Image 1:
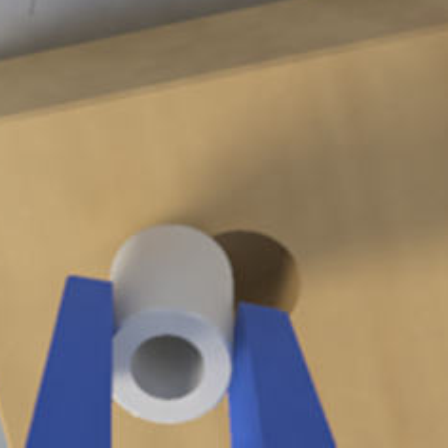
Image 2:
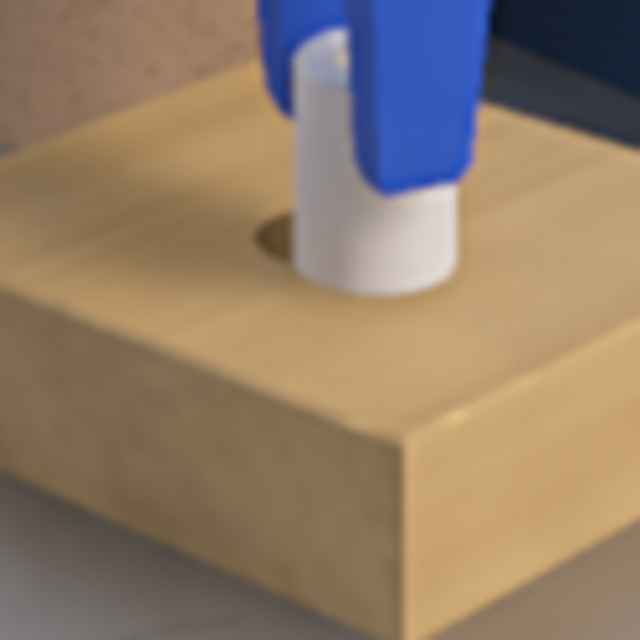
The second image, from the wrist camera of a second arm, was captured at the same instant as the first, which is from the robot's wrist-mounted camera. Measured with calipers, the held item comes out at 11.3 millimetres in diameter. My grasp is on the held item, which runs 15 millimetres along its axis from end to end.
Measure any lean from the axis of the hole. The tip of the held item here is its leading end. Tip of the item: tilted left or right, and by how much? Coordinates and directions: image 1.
Right by 2°
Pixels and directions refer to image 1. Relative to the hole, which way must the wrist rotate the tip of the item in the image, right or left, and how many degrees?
Left, 2 degrees
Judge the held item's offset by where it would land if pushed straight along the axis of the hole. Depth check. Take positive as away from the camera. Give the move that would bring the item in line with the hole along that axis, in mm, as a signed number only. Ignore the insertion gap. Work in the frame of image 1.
+2
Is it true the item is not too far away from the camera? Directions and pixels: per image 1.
Yes
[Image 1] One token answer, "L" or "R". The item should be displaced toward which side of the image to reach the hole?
R
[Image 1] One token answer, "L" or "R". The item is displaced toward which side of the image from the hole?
L
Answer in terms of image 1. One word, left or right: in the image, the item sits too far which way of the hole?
left
